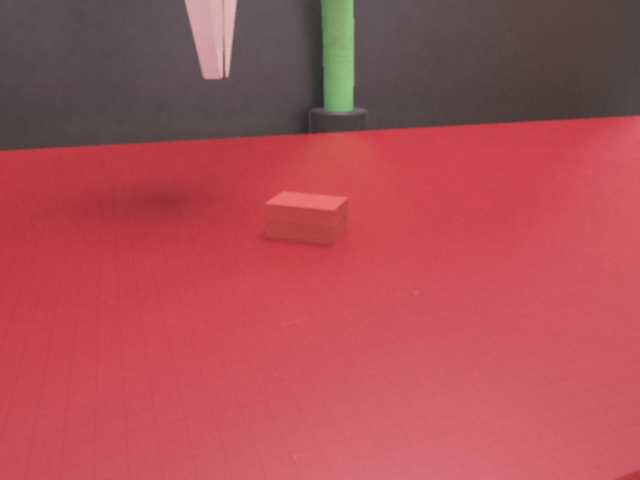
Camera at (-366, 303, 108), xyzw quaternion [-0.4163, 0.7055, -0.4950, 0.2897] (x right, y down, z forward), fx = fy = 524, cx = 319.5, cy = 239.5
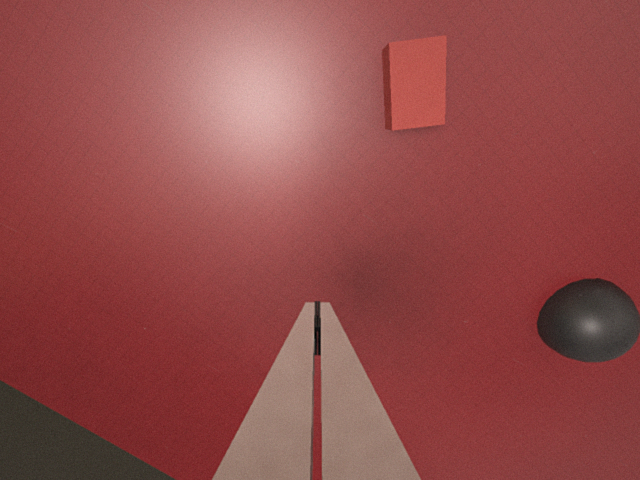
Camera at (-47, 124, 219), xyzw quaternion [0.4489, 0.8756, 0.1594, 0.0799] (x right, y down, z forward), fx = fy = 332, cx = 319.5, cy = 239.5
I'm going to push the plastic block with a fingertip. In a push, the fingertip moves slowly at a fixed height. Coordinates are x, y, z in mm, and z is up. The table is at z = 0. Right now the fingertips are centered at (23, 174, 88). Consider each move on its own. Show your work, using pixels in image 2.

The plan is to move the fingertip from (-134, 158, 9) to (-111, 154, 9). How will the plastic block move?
Center of mass: (412, 86)
Path: (463, 16) to (428, 50)
Looking along the push, its line passes 9 mm right of the center of mass.
Pushing on the right turns it counterclockwise.
Answer: It slides, and turns counterclockwise by about 25° (seen from above).

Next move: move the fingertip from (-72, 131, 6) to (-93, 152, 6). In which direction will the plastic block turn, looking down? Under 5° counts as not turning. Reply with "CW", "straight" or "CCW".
Center of mass: (412, 86)
Path: (352, 86) to (403, 78)
Looking along the push, its line passes 5 mm left of the center of mass.
Pushing on the left turns it clockwise.
Answer: CW

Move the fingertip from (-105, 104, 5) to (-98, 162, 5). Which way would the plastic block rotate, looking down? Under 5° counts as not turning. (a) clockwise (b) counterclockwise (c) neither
Center of mass: (412, 86)
Path: (351, 0) to (422, 82)
Looking along the push, its line passes 7 mm left of the center of mass.
Pushing on the left turns it clockwise.
Answer: a

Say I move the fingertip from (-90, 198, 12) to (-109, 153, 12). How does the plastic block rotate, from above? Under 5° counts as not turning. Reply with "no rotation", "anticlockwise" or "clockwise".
Center of mass: (412, 86)
Path: (461, 132) to (426, 51)
Looking along the push, its line passes 14 mm right of the center of mass.
Pushing on the right turns it counterclockwise.
Answer: anticlockwise

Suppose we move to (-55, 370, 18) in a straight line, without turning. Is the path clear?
Path of the gripper's tip: (317, 314) to (604, 321)
Height above the table: 88 mm to 18 mm
After 196 mm, a finger hits the dome at (584, 328).
Answer: No
